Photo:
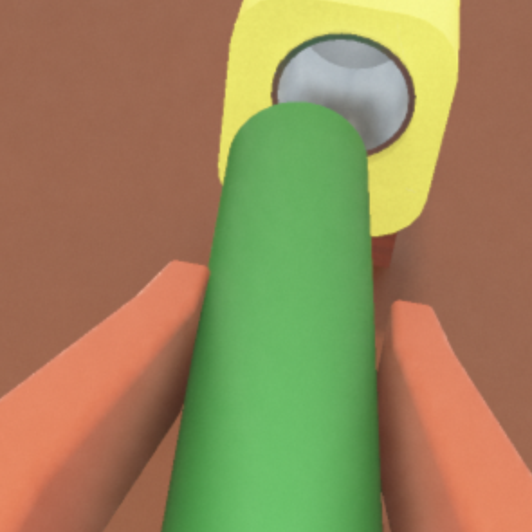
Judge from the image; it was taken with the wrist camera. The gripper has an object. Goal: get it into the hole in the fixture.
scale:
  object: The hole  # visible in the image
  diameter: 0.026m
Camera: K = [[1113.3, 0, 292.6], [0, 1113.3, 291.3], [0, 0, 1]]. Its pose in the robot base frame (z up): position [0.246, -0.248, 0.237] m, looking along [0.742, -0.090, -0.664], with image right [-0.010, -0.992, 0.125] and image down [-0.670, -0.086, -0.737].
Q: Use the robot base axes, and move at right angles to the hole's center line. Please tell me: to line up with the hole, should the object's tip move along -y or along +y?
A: -y
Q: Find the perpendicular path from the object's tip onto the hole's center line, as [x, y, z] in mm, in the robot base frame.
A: [-0.8, -6.2, 0.7]
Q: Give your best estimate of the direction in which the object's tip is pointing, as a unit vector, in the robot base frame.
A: [0.99, -0.06, -0.12]
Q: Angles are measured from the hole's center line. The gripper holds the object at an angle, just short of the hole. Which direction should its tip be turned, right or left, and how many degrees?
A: Right, 4 degrees
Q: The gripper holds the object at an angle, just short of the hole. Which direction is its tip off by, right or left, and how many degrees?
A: Left, 4 degrees
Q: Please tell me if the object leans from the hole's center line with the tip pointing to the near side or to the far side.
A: Far side
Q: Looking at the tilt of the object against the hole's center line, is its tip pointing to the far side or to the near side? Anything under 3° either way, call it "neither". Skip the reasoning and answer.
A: Far side
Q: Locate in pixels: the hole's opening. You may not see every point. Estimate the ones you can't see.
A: (342, 98)
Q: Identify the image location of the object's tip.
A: (297, 160)
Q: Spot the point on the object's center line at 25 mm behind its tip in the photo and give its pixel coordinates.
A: (293, 232)
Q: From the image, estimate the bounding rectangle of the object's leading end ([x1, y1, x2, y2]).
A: [239, 107, 356, 211]
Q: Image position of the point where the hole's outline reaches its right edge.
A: (406, 111)
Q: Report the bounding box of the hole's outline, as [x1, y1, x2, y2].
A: [278, 39, 408, 153]
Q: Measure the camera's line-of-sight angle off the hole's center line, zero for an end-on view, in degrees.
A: 31
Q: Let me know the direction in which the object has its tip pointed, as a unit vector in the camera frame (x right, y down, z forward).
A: [0.04, -0.57, 0.82]
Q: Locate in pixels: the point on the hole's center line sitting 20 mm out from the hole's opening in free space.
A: (333, 155)
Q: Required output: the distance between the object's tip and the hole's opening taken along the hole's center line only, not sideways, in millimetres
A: 22.7
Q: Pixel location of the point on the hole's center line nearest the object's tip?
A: (331, 163)
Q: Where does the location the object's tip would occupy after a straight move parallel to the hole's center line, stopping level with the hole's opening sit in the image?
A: (311, 96)
